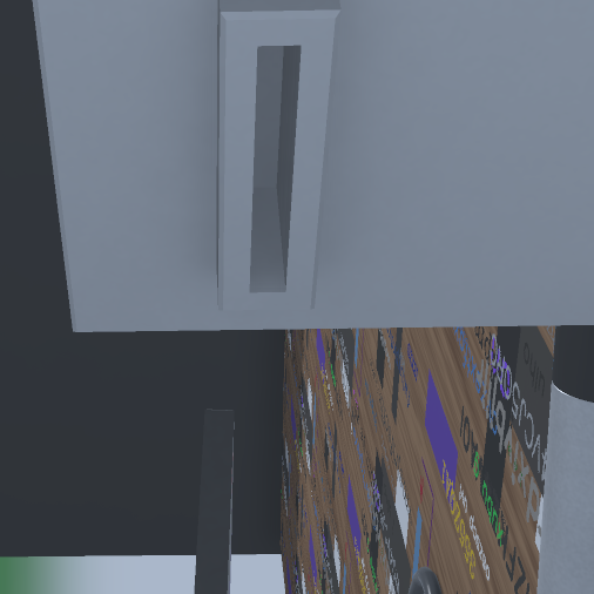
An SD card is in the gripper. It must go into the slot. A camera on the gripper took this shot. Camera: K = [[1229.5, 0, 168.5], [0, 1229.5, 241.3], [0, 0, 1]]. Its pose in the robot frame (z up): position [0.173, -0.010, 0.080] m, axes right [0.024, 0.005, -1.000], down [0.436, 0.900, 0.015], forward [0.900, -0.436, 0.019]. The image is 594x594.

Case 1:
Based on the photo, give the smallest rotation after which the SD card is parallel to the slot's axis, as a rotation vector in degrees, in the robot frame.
[-4, -1, 1]

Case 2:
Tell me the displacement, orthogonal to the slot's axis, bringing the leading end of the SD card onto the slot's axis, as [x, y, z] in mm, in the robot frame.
[-18.9, -6.5, -4.4]

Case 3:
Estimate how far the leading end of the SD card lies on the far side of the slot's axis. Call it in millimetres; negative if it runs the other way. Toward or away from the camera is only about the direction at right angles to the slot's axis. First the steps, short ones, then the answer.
Leading end at (218, 498), slot at (272, 180)
Gap along the axis ≈ 14.9 mm
Pushed straight in, it lands at (214, 352)
Its miss has a component of 167.2 px away from the camera
Scale that way ≈ 8.46 px/mm
Offset = 167.2 / 8.46 = 19.8 mm
=> +19.8

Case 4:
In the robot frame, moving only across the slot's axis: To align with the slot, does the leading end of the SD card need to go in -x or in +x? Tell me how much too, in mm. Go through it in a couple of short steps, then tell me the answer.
Move right ≈ 5.4 mm, along [-0.05, -0.02, -1.00]
Move away from the camera ≈ -19.8 mm, along [0.94, 0.32, -0.05]
x: 5.4 × -0.05 + -19.8 × 0.94 = -18.9 mm
=> 18.9 mm -x

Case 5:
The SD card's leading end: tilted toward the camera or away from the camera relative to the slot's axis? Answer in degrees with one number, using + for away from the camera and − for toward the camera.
-1

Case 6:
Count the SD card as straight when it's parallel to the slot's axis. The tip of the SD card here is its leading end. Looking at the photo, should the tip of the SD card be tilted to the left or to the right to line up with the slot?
To the left.

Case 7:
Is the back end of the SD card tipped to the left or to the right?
left
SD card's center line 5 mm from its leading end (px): (216, 555)
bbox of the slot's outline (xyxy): [249, 45, 301, 292]
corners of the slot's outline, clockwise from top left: (257, 46), (301, 45), (285, 292), (249, 292)
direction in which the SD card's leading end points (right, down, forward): [0.07, -0.72, 0.69]
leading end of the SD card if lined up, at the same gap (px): (285, 330)
